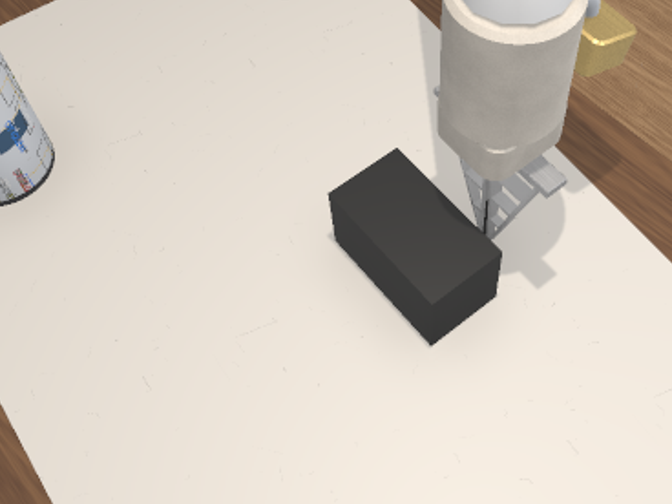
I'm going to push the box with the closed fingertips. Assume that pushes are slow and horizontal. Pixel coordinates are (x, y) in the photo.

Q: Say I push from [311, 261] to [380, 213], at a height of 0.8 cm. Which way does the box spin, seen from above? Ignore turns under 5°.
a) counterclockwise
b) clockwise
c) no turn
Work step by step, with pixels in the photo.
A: In the photo, it goes mostly right.
The center of mass is at [413, 246]. Projected to the push's height, it's at [414, 261].
The push's line passes above the center of mass.
Pushing right, above the center of mass, turns it clockwise.
Answer: b
